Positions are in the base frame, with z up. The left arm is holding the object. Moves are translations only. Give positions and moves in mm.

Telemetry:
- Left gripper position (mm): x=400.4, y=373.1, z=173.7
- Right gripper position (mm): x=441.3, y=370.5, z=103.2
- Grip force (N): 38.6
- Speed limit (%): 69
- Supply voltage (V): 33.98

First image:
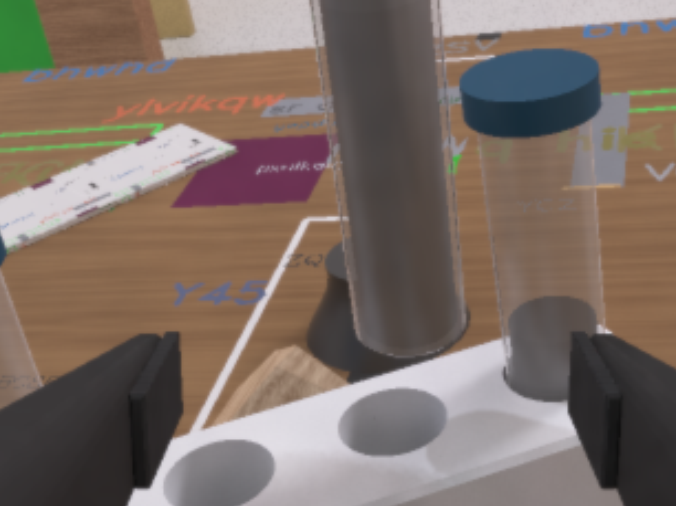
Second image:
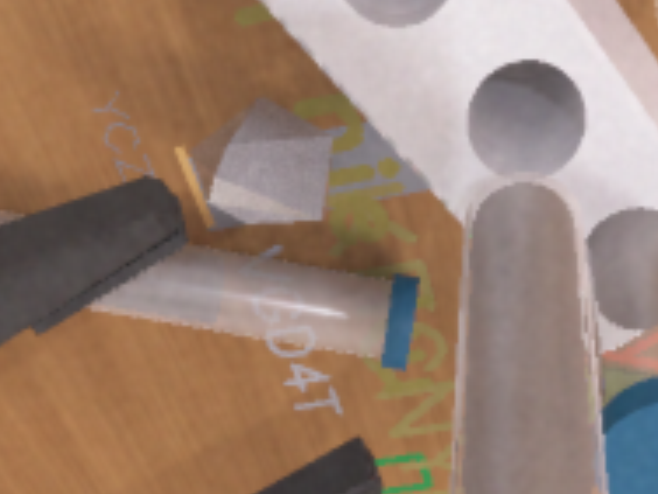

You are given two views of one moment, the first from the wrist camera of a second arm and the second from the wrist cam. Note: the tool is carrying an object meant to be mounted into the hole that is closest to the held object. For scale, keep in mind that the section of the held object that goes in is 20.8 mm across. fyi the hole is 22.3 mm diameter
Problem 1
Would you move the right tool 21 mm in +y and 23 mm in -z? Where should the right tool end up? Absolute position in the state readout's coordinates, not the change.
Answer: x=441.3, y=391.5, z=80.2
